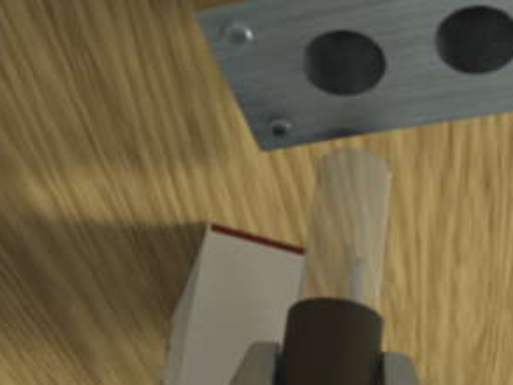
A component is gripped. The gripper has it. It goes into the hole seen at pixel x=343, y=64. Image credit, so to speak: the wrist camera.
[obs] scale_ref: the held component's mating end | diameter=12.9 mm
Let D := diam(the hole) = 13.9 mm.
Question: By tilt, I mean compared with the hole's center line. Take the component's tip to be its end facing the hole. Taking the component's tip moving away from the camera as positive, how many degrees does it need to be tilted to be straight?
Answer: 8°
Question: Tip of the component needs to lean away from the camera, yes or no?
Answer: Yes
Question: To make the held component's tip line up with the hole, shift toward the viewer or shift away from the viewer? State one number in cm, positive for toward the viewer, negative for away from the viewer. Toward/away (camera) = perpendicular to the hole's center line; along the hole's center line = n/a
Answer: 2.02
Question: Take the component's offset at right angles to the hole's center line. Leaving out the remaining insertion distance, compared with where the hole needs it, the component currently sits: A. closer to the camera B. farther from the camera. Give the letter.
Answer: B
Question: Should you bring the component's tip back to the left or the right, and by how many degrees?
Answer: The left, 3°
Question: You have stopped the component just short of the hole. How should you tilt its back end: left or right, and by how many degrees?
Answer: Right, 3°
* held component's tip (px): (354,167)
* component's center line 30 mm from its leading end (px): (335,320)
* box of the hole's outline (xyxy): [301, 30, 386, 95]
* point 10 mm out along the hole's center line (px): (340,104)
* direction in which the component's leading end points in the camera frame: [0.11, -0.86, 0.50]
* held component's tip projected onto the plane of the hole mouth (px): (355,152)
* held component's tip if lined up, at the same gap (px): (342,78)
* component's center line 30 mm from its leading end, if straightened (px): (346,308)
